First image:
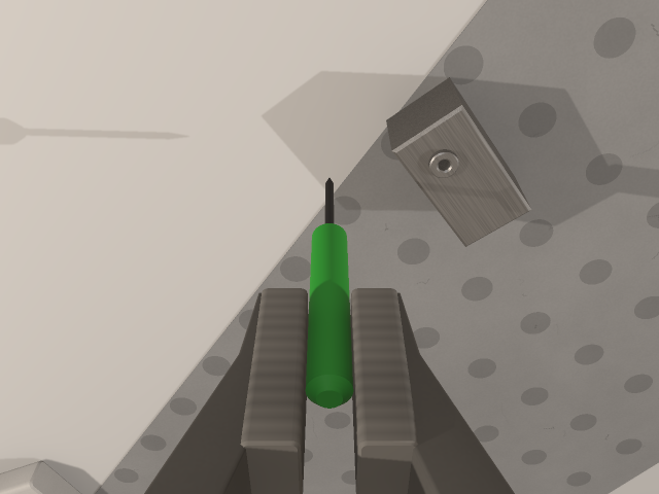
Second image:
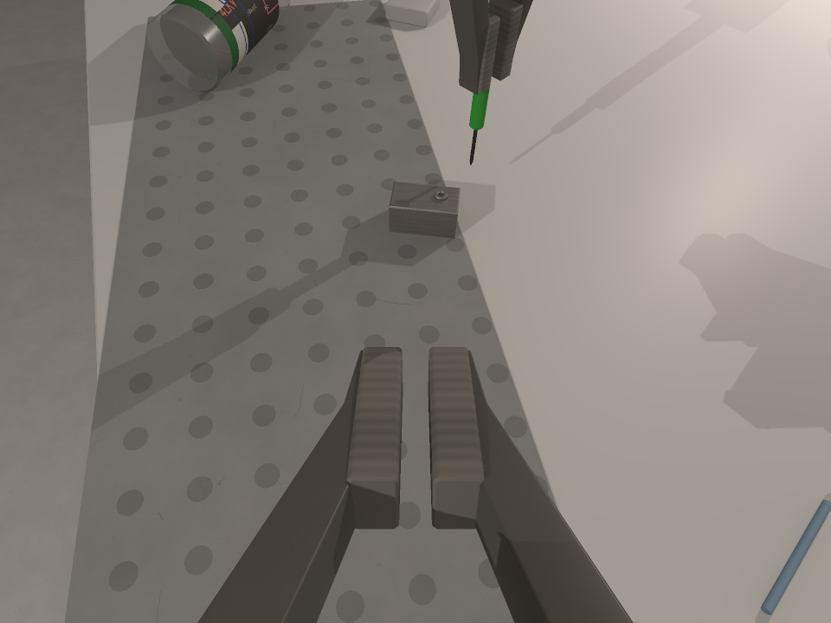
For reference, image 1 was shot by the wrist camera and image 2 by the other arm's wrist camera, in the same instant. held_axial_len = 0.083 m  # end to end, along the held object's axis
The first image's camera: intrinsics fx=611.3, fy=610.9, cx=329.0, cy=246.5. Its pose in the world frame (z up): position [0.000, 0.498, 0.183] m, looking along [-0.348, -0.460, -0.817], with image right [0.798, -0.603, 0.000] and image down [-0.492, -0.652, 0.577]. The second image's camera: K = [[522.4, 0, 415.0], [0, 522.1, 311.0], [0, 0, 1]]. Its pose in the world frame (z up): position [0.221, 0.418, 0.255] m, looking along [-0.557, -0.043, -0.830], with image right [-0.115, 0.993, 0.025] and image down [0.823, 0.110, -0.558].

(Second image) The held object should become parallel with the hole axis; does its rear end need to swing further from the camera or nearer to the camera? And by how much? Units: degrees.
0°
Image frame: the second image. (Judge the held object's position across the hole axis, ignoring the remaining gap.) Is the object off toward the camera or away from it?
away
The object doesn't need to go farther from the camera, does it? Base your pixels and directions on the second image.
No, it doesn't.
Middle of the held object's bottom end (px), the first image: (329, 178)
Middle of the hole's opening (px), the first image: (444, 166)
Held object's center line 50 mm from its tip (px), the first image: (329, 285)
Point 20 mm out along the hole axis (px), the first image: (456, 201)
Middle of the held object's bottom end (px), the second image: (470, 165)
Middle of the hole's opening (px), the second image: (441, 193)
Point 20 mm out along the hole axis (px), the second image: (443, 168)
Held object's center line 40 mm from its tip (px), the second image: (478, 112)
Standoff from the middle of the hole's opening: 0.1 mm
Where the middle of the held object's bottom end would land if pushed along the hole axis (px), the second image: (470, 165)
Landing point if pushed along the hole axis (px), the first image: (329, 177)
